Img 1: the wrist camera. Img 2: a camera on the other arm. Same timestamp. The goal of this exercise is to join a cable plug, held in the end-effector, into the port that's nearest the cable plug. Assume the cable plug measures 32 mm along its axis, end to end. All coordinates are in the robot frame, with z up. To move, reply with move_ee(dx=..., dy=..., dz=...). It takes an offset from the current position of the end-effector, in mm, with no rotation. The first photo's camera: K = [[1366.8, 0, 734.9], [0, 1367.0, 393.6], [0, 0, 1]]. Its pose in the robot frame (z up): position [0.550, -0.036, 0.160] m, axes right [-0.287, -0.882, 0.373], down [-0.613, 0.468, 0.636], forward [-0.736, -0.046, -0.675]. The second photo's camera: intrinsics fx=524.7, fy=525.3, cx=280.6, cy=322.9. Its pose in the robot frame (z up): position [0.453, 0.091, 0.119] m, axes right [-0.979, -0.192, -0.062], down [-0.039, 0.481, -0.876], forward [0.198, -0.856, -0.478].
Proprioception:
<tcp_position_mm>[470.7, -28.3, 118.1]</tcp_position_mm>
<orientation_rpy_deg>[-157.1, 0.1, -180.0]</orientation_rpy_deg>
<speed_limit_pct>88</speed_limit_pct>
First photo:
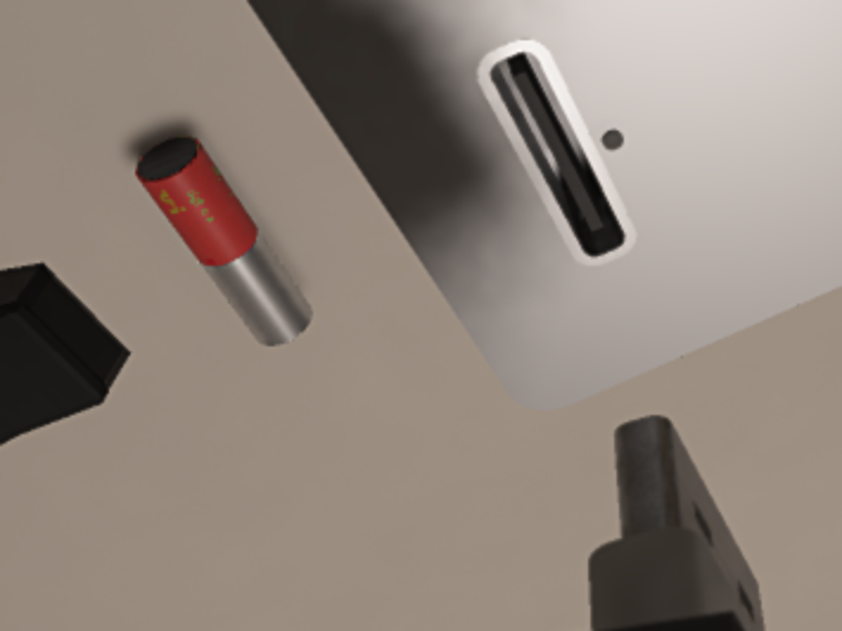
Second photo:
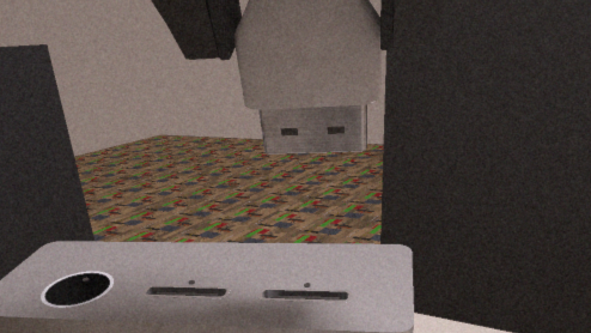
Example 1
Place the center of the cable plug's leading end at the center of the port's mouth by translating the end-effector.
move_ee(dx=4.8, dy=-4.1, dz=-39.7)
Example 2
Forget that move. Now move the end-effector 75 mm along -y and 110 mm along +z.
move_ee(dx=0.0, dy=-75.0, dz=110.0)
